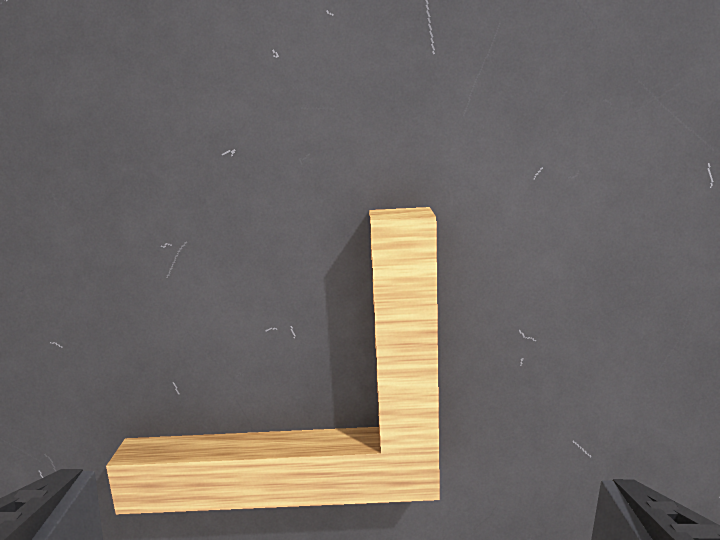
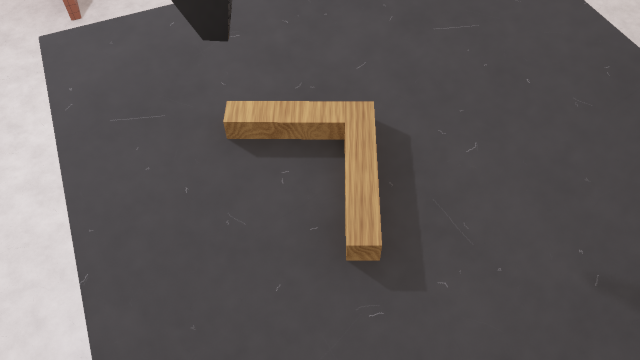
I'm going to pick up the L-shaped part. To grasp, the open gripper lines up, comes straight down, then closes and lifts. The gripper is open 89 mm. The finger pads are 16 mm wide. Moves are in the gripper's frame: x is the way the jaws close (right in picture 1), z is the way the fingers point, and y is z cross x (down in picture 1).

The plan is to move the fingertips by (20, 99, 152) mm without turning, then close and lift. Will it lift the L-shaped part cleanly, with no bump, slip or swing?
No.

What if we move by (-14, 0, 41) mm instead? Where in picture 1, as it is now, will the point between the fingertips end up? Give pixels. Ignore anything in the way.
(295, 396)

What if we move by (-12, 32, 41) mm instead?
(303, 504)

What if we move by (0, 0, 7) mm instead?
(349, 487)
